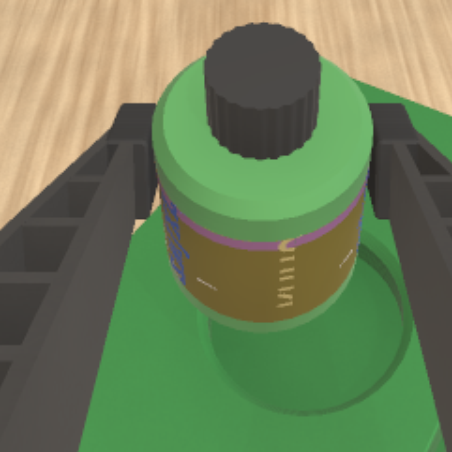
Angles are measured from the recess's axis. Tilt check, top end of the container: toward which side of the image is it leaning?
Right
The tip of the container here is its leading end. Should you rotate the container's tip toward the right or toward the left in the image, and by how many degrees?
Toward the right, 4°
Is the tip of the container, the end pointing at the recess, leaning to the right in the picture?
No
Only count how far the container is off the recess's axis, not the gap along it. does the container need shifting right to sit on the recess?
yes
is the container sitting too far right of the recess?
no
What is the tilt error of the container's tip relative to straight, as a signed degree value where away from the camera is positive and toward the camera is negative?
+6°
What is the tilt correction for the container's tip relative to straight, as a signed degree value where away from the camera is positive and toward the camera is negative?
-6°
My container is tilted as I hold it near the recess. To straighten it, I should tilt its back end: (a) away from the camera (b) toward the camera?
a
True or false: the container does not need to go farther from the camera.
True
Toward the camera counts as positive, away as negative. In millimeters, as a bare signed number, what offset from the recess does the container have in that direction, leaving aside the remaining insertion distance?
-1.2
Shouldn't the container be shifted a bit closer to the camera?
Yes
